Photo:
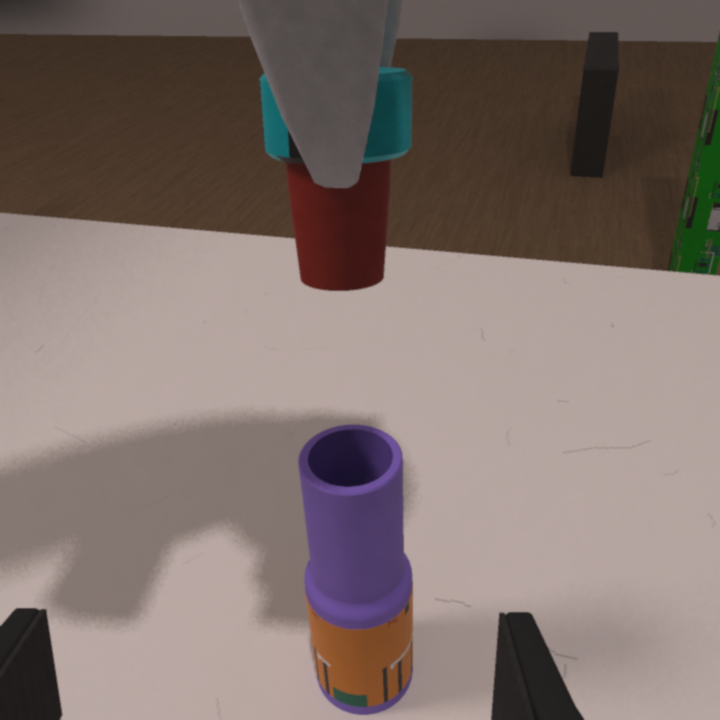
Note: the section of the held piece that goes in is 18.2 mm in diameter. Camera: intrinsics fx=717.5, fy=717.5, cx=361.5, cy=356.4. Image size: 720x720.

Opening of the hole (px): (350, 456)
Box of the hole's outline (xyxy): [307, 429, 392, 486]
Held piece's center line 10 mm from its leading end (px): (340, 224)
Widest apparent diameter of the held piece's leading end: 83 px
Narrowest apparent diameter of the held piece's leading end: 27 px
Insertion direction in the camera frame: [0.04, 0.83, 0.56]
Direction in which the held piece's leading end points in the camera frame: [0.02, 0.91, 0.42]
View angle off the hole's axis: 48 degrees
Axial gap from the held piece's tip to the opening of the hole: 45 mm
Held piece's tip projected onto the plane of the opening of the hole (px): (353, 455)
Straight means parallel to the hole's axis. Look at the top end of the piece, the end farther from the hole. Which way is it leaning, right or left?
Right
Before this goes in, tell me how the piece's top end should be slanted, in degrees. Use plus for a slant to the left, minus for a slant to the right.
+2°
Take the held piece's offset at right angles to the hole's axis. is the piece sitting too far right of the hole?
yes
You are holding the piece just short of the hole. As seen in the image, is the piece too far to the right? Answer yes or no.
Yes
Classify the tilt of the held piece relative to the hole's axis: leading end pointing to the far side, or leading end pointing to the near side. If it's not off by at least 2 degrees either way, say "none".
Near side
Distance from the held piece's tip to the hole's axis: 1 mm
